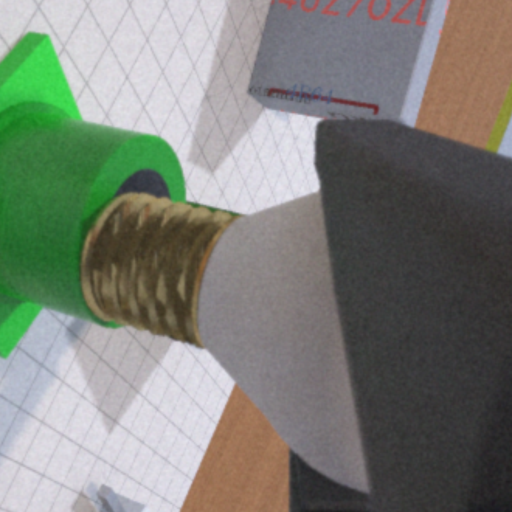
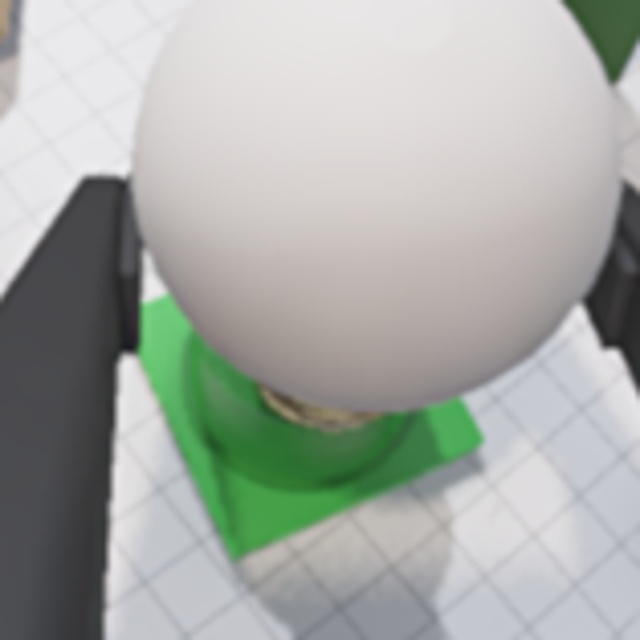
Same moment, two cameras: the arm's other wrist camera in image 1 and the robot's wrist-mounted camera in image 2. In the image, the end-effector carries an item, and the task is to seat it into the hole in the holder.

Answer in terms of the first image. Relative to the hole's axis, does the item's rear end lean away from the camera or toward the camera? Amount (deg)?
2° toward

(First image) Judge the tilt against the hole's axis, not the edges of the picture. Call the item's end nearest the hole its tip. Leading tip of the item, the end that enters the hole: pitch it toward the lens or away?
Toward the lens

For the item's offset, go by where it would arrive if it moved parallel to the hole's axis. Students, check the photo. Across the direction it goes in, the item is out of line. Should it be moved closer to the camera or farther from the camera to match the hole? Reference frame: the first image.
Farther

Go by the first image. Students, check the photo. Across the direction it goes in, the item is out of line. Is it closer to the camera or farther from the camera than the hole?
Closer

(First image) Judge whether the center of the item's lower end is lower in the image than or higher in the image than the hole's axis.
lower

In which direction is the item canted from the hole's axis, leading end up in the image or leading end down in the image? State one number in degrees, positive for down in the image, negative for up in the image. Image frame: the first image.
1
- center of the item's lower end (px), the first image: (118, 255)
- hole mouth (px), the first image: (137, 234)
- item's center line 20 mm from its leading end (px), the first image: (206, 279)
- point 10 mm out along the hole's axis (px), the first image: (180, 245)
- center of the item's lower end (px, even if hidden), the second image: (330, 353)
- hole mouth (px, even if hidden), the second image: (319, 310)
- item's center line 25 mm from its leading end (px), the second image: (346, 288)
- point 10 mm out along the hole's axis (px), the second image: (327, 282)
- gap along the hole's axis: 0.6 mm
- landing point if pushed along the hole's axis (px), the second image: (329, 355)
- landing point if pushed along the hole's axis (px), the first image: (116, 254)
